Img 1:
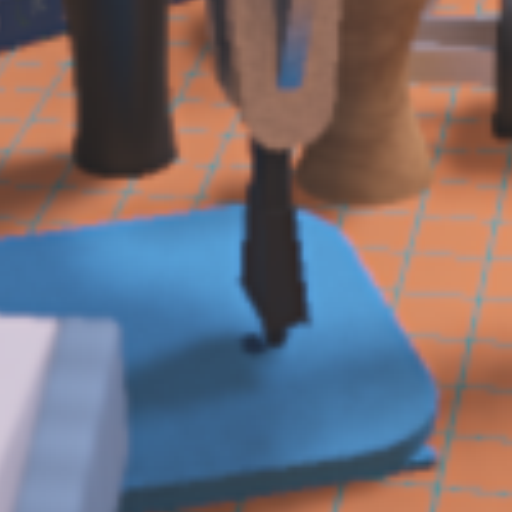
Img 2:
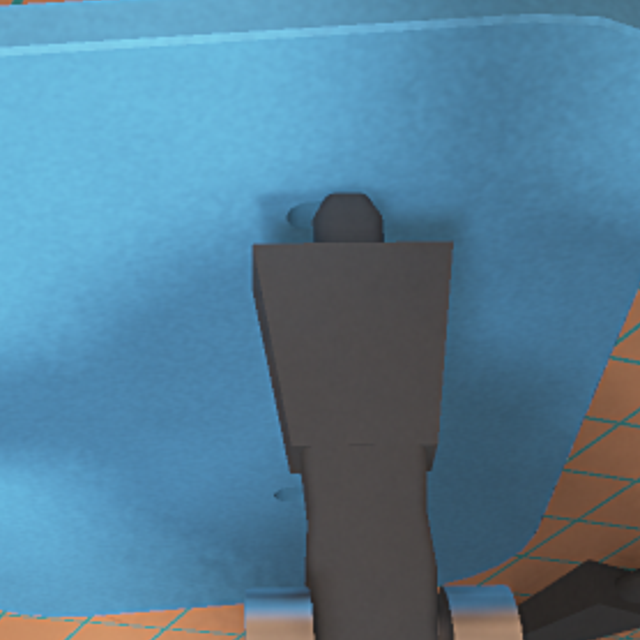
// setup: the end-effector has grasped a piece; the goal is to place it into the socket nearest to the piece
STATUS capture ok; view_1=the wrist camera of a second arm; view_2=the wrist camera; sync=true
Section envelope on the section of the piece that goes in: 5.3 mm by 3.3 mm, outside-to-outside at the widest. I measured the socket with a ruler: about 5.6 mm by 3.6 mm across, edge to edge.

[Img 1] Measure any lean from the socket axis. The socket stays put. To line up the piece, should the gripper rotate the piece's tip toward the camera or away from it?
Rotate the tip 4° away from the camera.
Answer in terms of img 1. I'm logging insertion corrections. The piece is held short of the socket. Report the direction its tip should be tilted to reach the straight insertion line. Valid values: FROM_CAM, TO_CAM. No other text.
FROM_CAM
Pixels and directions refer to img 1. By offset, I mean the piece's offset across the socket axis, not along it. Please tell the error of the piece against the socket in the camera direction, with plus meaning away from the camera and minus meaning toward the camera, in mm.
-1 mm
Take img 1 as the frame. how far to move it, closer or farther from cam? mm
farther, 1 mm
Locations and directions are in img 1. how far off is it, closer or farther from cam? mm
closer, 1 mm
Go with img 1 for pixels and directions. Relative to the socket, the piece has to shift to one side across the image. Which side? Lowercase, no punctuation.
left
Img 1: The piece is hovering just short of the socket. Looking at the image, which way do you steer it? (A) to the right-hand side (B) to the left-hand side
B
